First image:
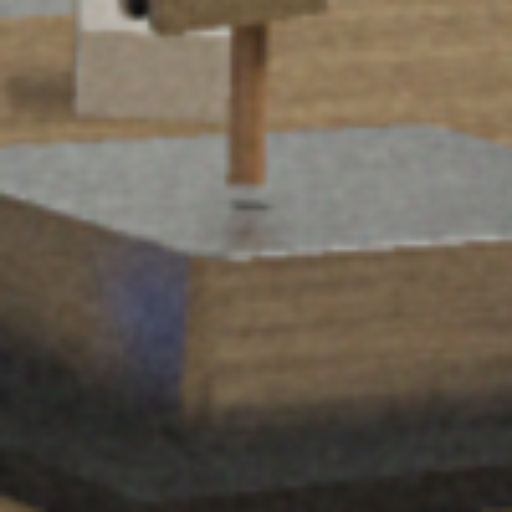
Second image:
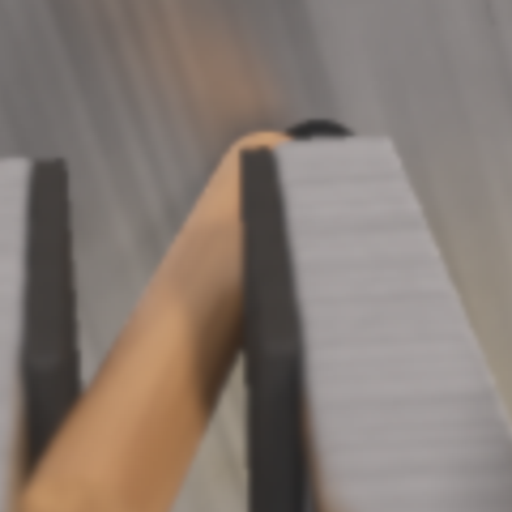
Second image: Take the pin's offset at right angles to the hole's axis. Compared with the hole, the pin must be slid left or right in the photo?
Right
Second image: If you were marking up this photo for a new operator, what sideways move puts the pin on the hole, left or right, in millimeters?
Right, 2.3 mm
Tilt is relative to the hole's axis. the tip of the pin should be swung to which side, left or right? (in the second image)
left
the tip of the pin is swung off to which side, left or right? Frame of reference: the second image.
right
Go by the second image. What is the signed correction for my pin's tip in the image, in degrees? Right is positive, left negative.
-10°
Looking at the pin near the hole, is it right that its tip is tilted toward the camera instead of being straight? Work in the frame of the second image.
No
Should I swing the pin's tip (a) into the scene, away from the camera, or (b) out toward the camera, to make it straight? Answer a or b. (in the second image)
b
